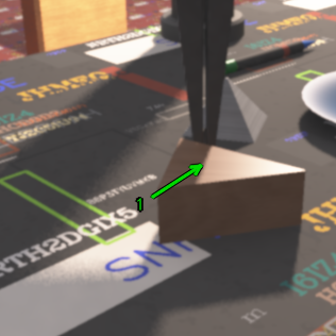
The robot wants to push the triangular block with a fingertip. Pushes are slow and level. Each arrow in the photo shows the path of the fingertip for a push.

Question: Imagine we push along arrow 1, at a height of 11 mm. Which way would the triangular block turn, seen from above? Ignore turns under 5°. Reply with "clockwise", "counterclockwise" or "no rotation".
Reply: clockwise
